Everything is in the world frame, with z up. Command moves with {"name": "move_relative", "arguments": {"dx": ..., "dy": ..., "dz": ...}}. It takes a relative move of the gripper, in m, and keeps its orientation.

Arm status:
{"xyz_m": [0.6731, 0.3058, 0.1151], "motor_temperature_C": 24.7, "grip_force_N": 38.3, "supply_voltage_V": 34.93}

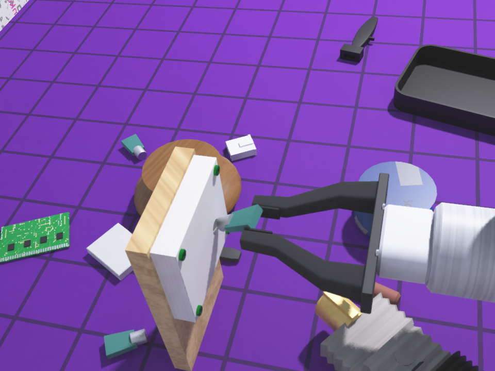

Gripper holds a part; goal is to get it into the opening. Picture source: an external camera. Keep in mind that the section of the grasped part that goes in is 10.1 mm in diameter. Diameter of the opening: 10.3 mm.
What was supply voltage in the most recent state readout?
34.93 V

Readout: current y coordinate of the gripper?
0.3058 m

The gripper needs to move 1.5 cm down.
{"name": "move_relative", "arguments": {"dx": 0.0000, "dy": 0.0000, "dz": -0.0150}}
